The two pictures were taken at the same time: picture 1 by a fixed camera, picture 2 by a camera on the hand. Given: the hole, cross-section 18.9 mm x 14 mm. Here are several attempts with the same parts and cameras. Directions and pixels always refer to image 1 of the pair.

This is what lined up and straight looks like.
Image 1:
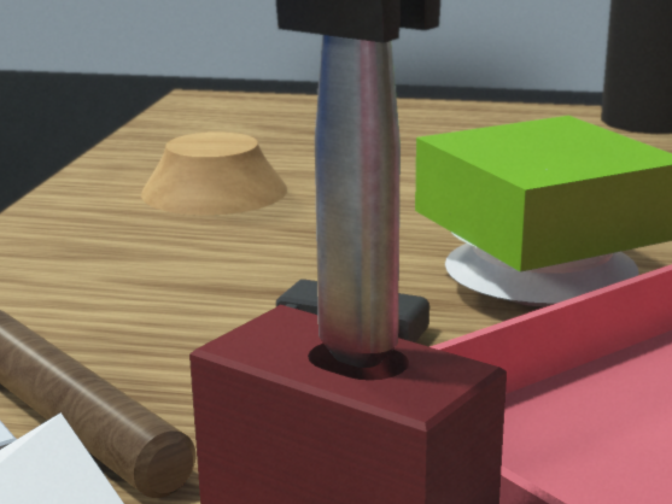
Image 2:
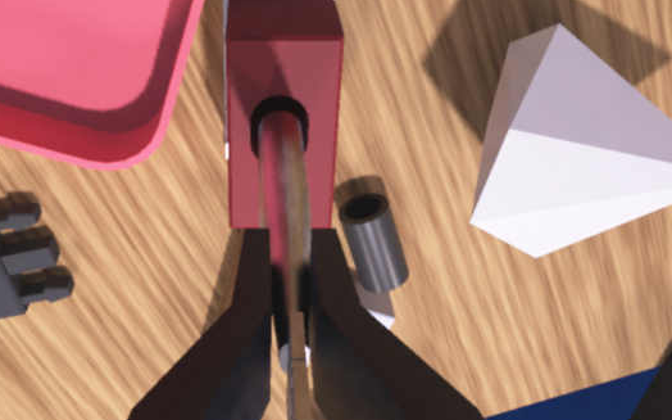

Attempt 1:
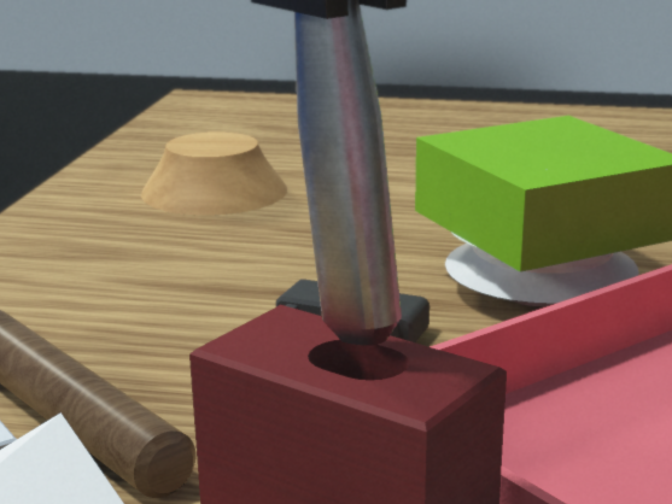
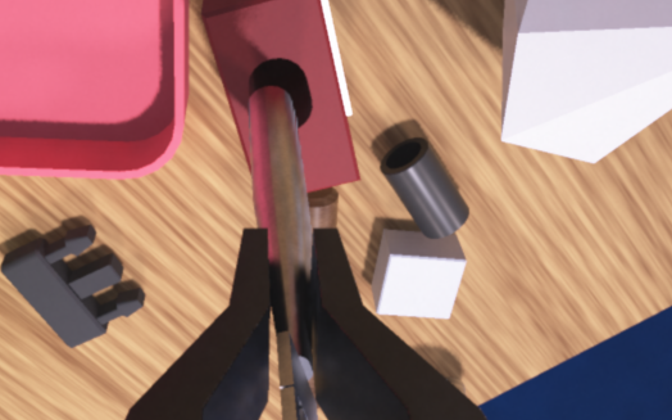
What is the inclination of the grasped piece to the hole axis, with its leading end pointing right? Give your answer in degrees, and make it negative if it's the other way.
6
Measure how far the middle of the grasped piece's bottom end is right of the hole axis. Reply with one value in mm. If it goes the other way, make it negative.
1
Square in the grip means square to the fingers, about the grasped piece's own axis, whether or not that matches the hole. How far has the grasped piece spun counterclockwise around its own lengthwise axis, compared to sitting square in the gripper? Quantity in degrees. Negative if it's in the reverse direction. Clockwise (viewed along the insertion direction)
16
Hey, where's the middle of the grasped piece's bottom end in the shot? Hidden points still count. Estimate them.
[364, 338]
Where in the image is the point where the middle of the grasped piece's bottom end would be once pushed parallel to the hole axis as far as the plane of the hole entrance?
[364, 354]

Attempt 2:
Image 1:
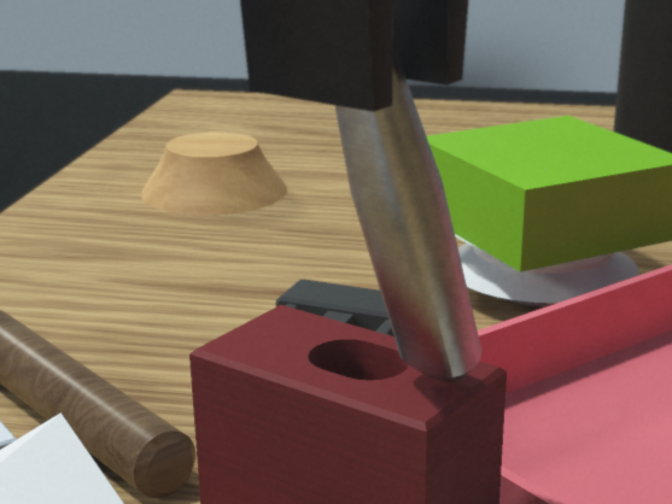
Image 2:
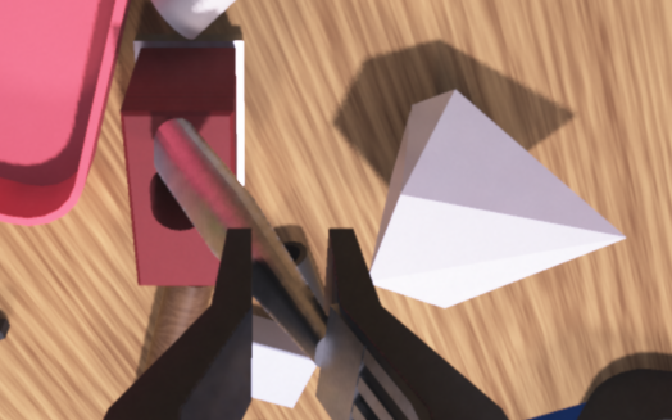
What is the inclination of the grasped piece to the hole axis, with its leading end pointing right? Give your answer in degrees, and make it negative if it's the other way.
12
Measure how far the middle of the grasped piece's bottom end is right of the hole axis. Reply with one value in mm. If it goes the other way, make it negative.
15
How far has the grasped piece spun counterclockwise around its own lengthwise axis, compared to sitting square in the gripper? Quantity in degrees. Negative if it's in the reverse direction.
-5
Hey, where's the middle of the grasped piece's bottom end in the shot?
[444, 367]
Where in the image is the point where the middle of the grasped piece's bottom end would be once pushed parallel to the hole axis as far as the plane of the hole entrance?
[443, 381]
